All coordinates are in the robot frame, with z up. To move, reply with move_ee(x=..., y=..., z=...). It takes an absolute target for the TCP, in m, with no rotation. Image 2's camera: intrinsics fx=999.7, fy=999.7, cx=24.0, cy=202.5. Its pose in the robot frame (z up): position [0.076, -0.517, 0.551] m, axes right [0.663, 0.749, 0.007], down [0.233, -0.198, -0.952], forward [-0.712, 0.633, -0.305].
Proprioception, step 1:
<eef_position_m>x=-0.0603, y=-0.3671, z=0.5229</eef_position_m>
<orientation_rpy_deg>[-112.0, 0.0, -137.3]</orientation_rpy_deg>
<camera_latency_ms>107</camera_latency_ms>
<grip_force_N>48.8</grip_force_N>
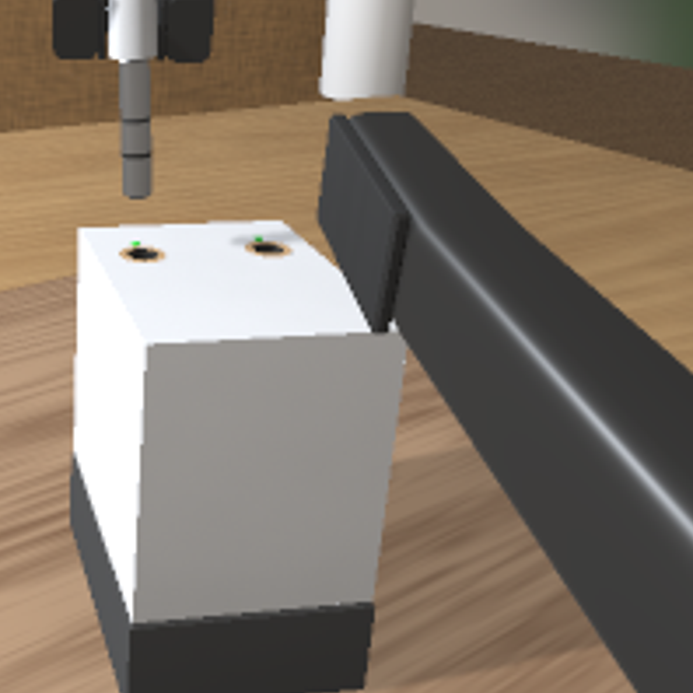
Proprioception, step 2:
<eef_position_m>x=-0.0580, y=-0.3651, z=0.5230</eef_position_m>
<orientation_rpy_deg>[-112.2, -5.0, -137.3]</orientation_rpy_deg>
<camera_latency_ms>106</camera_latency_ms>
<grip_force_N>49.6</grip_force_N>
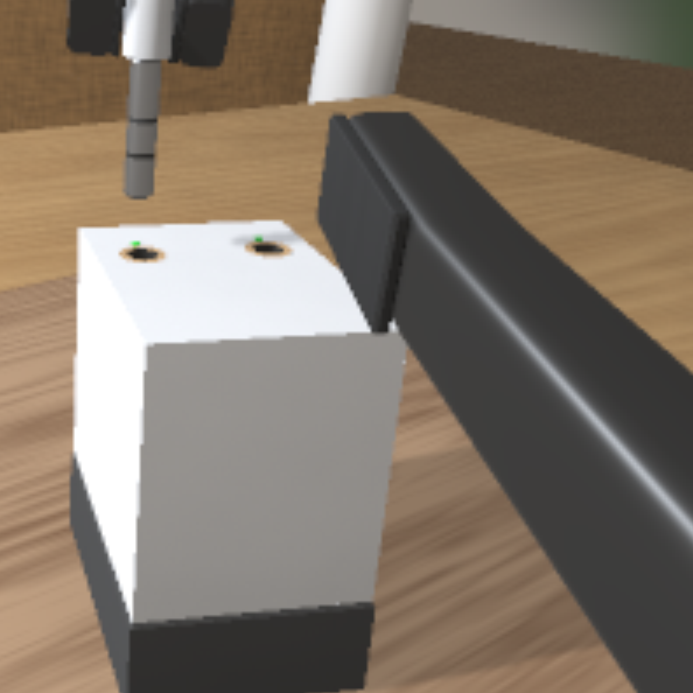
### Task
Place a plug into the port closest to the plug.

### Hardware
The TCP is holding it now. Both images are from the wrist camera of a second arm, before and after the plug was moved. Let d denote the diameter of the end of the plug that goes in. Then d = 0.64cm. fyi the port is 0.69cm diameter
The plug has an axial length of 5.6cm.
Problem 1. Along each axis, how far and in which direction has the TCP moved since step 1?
x=0.0023, y=0.0020, z=0.0001
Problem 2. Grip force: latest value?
49.6 N
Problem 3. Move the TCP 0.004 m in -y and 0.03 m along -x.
move_ee(x=-0.0880, y=-0.3691, z=0.5230)
